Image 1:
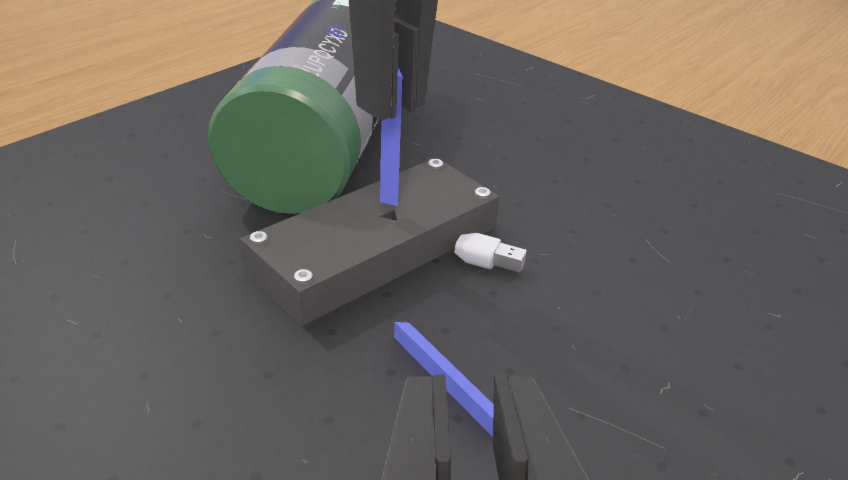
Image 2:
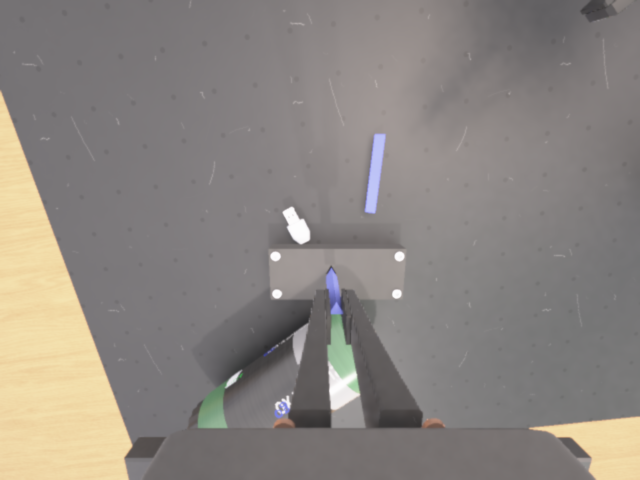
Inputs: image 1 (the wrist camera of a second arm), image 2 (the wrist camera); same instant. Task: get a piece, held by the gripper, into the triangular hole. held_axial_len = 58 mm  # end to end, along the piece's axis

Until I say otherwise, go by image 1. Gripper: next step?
It's lined up and straight, so guide it straight in.
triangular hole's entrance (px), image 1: (390, 215)
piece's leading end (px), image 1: (390, 201)
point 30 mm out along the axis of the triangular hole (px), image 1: (392, 153)
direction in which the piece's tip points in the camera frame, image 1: [-0.05, 0.80, 0.59]
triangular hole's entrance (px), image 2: (331, 270)
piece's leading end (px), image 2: (331, 273)
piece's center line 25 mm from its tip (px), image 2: (333, 286)
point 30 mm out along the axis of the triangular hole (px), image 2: (332, 285)
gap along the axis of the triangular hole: 7.4 mm
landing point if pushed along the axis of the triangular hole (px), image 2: (331, 270)
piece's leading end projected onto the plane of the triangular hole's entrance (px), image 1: (390, 215)

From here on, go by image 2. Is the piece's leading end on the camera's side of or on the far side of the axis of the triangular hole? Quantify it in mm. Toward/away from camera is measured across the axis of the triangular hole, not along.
0.1 mm to the camera's side
